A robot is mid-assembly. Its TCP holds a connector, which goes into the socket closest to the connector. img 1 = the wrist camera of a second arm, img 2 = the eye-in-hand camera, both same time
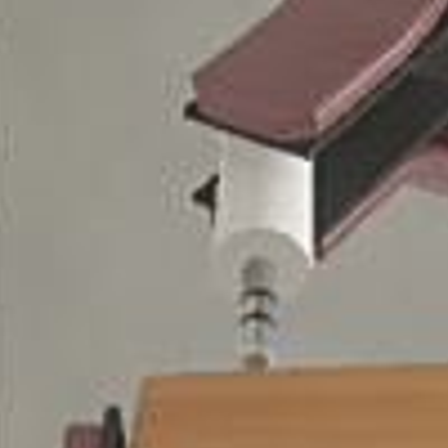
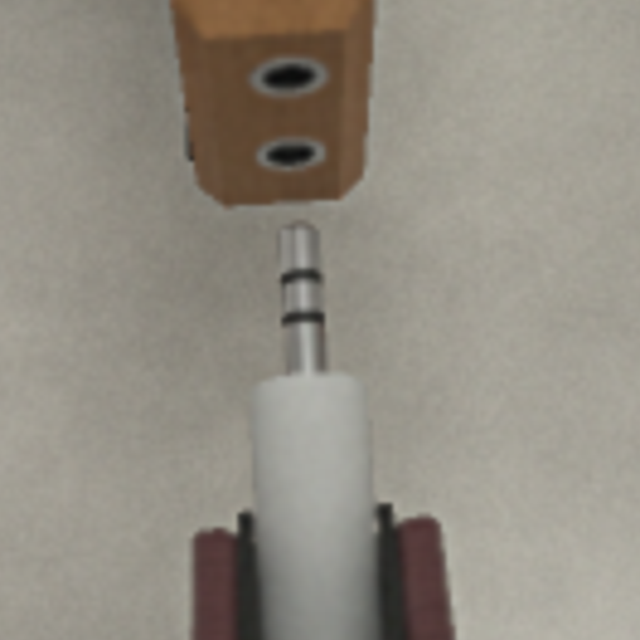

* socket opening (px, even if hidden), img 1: (280, 405)
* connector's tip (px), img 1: (255, 363)
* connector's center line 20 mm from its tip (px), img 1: (262, 230)
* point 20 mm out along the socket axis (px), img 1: (285, 266)
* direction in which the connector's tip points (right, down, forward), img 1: [-0.03, 0.70, -0.71]
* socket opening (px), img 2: (290, 154)
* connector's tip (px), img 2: (298, 228)
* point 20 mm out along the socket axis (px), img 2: (304, 389)
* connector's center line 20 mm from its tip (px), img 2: (312, 464)
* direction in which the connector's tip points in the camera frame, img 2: [-0.05, -0.98, 0.20]
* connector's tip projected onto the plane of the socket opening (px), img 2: (295, 166)
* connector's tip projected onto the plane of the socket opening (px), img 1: (253, 404)
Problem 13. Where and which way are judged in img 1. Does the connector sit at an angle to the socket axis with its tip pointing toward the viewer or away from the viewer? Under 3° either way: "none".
none
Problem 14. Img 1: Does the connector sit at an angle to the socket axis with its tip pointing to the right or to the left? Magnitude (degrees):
0°
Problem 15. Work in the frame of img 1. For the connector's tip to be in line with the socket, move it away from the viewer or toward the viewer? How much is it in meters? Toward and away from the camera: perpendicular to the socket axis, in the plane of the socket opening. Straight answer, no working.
0.0001 m away
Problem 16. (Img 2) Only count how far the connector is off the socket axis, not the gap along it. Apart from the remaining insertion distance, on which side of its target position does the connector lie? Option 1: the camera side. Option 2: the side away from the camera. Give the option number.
2
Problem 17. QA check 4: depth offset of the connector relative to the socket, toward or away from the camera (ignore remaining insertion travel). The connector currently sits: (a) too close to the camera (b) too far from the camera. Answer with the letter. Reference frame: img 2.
b
